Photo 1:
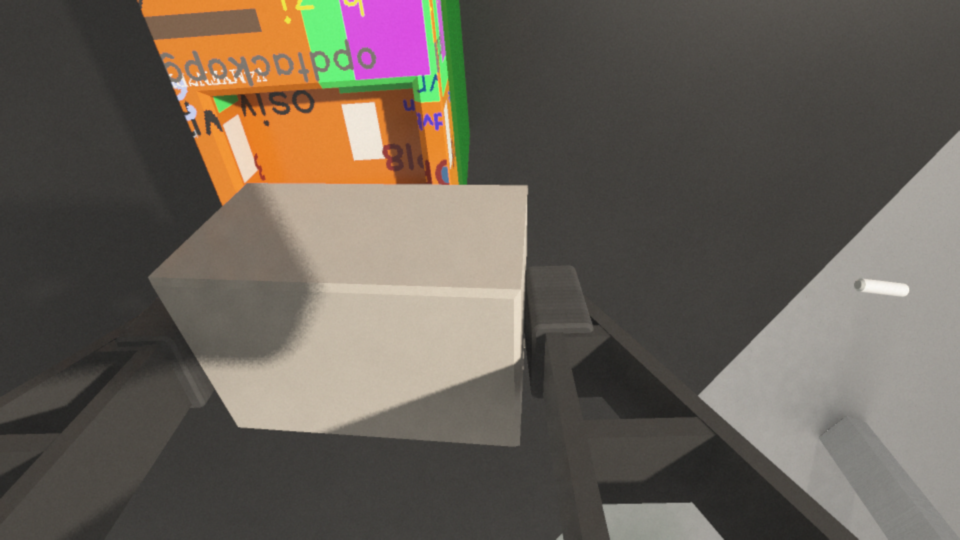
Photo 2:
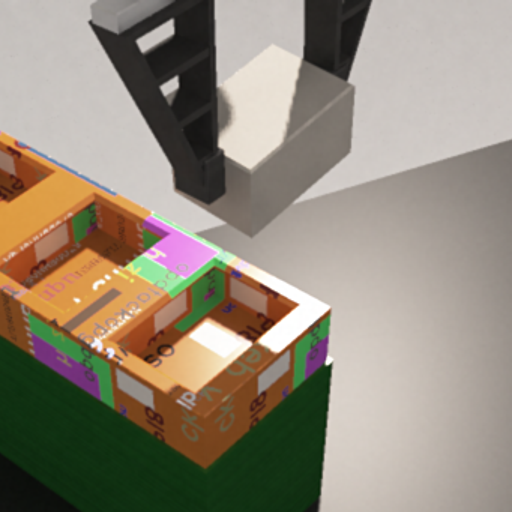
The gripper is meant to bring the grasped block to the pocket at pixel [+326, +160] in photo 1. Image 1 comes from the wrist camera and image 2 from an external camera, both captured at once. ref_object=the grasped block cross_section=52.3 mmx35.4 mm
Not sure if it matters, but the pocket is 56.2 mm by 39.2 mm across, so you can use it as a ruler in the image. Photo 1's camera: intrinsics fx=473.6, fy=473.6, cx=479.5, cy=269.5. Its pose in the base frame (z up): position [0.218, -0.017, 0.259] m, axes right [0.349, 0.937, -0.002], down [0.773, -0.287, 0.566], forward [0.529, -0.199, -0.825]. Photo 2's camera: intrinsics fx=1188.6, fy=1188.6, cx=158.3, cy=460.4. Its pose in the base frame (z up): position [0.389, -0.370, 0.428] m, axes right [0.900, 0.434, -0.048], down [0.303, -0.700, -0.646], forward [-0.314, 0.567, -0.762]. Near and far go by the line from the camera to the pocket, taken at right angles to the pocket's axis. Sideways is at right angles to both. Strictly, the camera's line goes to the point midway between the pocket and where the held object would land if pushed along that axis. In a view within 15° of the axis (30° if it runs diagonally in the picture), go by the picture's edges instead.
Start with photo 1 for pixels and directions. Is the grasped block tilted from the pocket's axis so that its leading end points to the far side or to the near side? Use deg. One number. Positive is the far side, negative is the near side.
-6
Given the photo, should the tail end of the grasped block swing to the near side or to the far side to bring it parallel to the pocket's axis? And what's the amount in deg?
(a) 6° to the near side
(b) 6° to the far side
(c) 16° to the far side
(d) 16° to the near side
a
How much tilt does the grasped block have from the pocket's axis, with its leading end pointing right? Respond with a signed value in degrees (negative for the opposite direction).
3
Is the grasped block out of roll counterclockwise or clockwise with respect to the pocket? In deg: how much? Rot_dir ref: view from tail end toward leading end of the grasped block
1° clockwise
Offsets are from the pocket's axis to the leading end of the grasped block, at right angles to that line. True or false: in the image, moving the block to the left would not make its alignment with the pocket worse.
True
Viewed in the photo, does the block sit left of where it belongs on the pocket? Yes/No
No
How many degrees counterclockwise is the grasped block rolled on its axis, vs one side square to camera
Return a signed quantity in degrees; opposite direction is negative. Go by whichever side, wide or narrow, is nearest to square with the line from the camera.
26
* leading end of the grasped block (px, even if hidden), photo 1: (398, 259)
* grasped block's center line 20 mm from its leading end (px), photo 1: (370, 328)
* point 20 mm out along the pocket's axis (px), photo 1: (305, 189)
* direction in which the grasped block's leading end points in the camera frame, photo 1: [0.11, -0.61, 0.78]
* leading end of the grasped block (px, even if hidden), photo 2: (262, 173)
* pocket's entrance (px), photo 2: (205, 321)
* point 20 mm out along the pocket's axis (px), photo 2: (203, 280)
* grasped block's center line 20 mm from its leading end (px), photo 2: (262, 128)
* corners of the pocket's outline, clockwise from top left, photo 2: (114, 339), (214, 261), (294, 304), (194, 388)
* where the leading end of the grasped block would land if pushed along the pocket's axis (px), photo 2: (260, 285)
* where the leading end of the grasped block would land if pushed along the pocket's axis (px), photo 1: (423, 164)
